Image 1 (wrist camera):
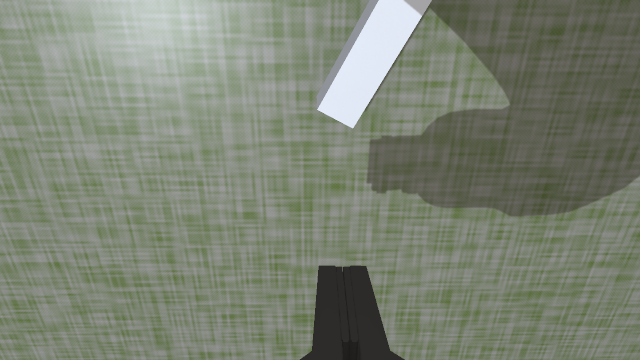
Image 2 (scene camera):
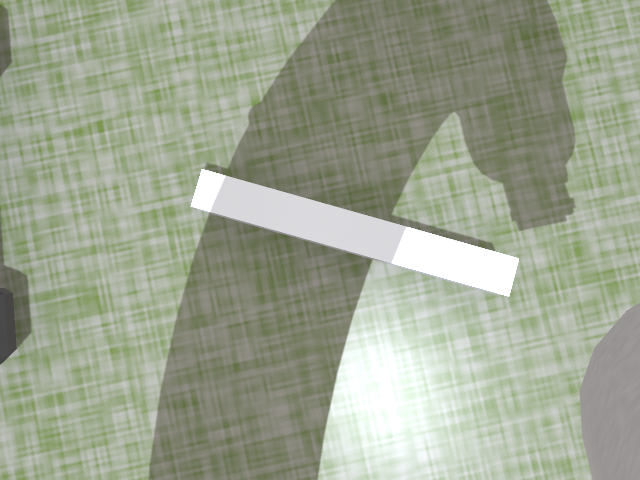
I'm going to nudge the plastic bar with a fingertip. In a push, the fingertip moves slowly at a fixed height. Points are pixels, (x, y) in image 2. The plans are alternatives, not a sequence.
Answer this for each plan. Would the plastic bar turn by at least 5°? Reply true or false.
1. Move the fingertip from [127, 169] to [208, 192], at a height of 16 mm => false
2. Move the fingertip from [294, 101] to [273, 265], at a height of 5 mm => true
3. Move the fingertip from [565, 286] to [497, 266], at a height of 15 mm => false
